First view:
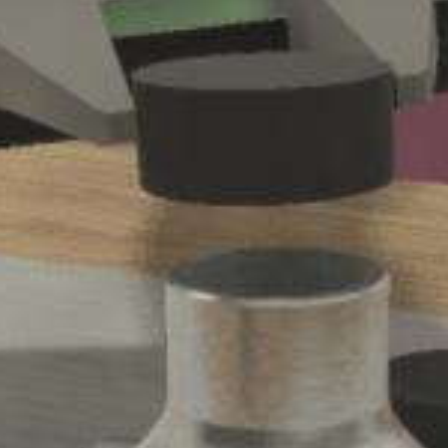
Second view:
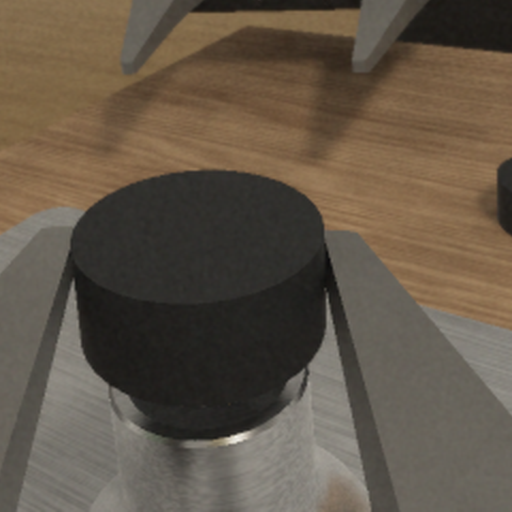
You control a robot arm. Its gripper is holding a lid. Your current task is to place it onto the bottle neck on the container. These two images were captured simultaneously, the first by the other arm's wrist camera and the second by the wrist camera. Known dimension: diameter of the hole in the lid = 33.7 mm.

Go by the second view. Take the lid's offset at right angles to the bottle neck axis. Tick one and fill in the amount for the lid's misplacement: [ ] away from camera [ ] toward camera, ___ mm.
Toward camera, 5.3 mm
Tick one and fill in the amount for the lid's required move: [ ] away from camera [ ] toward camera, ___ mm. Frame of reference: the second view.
Away from camera, 5.3 mm
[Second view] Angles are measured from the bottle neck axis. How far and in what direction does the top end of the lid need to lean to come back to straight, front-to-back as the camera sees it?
2° away from the camera
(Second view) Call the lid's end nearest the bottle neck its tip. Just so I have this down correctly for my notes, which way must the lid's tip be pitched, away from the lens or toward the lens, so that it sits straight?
Toward
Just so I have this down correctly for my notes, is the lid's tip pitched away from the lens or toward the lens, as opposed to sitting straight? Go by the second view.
Away
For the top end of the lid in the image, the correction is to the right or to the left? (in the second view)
left
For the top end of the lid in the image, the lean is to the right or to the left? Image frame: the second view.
right
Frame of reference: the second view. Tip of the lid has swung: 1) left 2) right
1
